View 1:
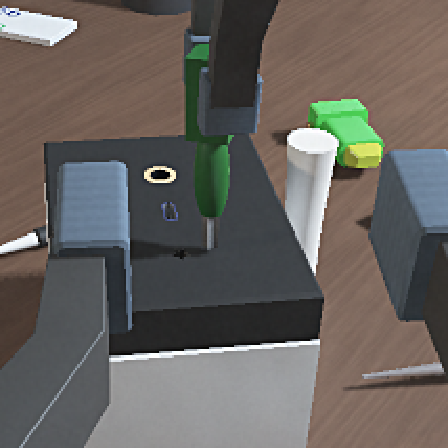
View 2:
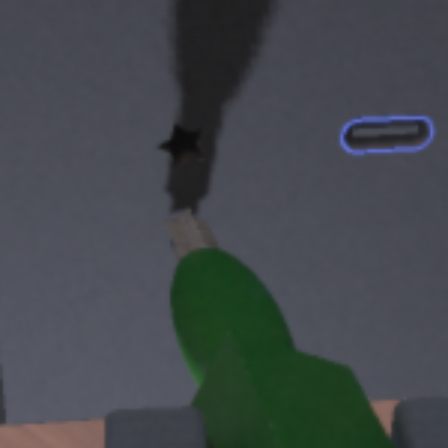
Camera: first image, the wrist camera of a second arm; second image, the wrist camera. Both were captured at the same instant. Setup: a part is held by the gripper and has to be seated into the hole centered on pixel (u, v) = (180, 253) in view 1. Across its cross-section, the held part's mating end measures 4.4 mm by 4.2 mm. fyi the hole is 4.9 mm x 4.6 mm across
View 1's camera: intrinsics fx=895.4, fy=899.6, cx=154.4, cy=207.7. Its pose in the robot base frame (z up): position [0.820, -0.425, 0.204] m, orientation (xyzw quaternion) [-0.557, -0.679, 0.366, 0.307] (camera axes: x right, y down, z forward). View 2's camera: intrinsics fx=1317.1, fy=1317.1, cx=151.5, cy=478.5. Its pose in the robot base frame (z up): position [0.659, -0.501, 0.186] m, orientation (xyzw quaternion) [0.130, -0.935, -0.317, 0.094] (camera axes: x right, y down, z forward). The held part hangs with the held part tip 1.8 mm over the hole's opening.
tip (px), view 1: (210, 246)
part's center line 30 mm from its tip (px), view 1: (212, 142)
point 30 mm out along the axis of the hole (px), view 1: (183, 155)
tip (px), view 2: (185, 226)
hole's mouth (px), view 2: (182, 145)
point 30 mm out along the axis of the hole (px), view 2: (224, 300)
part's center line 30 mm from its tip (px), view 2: (255, 387)
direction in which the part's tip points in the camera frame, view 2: [-0.18, -0.60, 0.78]
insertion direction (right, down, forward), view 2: [-0.09, -0.62, 0.78]
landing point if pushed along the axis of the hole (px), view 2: (183, 218)
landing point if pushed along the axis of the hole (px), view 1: (210, 251)
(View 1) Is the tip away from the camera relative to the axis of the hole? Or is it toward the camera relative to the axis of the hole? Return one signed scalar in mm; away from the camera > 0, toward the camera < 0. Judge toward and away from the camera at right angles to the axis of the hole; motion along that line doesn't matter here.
2
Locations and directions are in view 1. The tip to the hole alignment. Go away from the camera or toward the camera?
toward
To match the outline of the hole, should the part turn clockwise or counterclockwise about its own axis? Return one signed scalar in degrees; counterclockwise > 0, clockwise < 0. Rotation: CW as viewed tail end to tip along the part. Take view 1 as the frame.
25
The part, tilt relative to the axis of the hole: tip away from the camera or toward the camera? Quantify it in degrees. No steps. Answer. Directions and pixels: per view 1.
toward, 5 degrees
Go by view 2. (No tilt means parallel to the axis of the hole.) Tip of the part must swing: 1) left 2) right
2
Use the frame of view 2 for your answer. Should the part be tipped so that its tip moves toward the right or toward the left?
Its tip should move toward the right.
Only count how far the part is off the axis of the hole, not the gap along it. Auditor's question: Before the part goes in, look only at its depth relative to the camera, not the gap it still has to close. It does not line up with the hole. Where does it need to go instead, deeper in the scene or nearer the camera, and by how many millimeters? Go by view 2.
Nearer the camera, 8 mm
